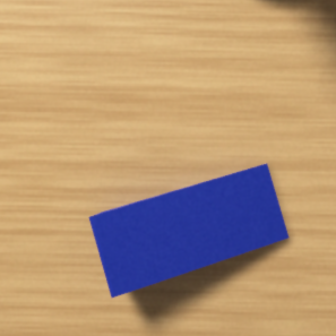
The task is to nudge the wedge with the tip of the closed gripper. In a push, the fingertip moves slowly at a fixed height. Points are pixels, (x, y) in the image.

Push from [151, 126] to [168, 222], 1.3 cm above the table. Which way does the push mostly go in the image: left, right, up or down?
down

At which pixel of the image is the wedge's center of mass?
[170, 233]

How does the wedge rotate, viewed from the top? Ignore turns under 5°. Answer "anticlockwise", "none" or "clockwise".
none
